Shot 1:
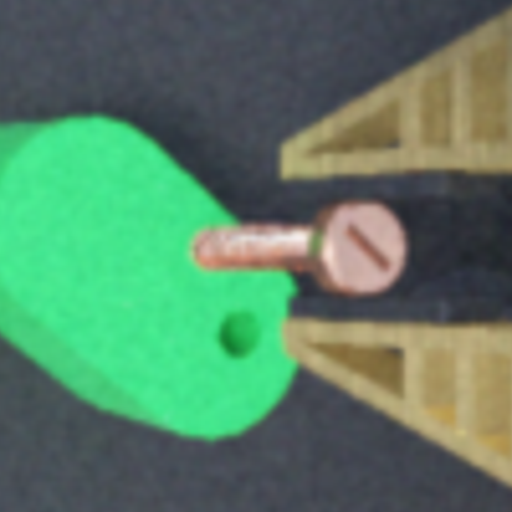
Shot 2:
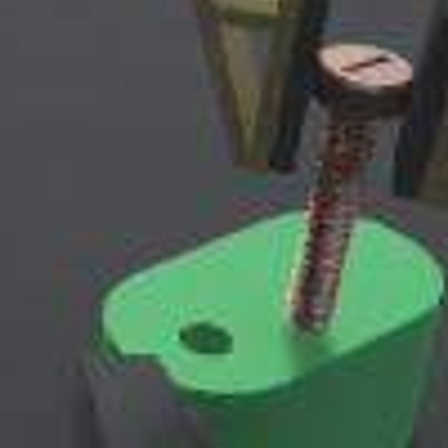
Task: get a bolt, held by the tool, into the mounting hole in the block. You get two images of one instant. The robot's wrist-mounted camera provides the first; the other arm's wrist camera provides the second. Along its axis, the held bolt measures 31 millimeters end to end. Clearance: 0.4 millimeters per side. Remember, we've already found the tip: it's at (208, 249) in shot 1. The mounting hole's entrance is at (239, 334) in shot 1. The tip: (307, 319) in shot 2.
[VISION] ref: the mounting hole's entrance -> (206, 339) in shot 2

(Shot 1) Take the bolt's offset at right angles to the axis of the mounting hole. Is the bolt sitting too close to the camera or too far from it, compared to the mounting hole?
Too close
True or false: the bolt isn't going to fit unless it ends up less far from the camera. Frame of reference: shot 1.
False
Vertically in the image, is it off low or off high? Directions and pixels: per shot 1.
High
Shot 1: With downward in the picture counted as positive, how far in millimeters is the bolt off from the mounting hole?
-9.2 mm
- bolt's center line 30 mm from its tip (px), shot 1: (361, 247)
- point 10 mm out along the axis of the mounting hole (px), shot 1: (285, 342)
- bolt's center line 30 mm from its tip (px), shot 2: (364, 74)
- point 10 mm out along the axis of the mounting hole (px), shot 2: (216, 262)
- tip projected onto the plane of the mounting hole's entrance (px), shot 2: (305, 329)
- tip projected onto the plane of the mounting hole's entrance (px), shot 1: (202, 248)
